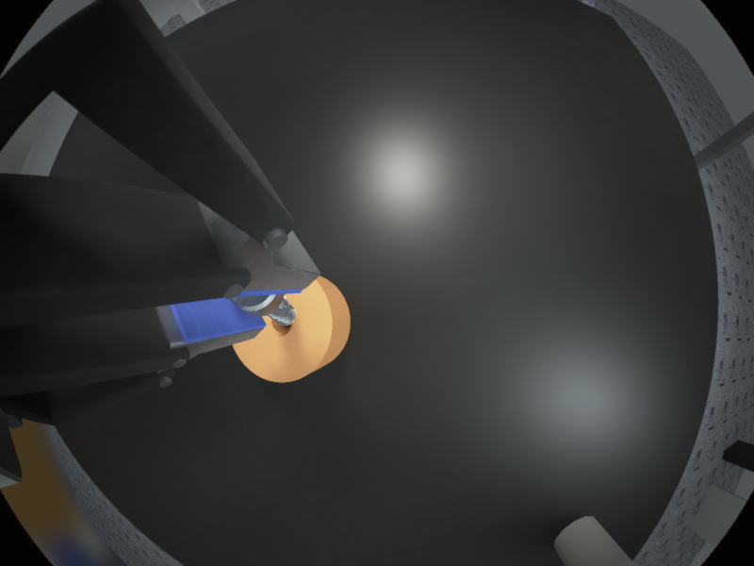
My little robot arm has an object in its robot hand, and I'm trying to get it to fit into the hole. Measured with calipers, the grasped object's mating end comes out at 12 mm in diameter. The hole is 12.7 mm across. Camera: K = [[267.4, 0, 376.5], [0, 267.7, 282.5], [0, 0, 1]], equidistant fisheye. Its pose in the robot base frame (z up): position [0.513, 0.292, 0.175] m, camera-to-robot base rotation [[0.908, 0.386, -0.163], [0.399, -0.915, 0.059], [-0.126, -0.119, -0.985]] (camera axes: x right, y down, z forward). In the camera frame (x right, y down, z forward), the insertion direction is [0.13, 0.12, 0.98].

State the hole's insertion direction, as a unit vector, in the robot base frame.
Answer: [0.00, 0.00, -1.00]
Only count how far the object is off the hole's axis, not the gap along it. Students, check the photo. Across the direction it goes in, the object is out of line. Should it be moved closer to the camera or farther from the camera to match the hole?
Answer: Farther
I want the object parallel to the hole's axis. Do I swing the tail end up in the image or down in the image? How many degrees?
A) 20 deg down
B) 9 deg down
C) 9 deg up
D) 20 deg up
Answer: B
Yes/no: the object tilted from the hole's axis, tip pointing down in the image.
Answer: yes
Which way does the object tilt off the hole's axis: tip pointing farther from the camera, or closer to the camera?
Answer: farther
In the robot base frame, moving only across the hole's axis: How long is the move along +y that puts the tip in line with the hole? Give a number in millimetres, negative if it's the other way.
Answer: -5
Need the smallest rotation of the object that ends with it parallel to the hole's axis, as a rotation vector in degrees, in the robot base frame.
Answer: [15, -10, 0]
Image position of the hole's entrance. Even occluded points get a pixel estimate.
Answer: (279, 321)
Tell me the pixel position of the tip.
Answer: (285, 315)
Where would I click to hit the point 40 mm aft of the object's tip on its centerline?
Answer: (267, 297)
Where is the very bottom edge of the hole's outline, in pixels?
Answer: (279, 332)
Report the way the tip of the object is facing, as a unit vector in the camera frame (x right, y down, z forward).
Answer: [-0.15, 0.28, 0.95]
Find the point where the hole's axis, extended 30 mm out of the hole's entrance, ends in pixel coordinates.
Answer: (249, 321)
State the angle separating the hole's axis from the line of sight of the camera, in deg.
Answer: 28 deg
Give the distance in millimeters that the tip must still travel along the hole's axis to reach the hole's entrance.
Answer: 2 mm
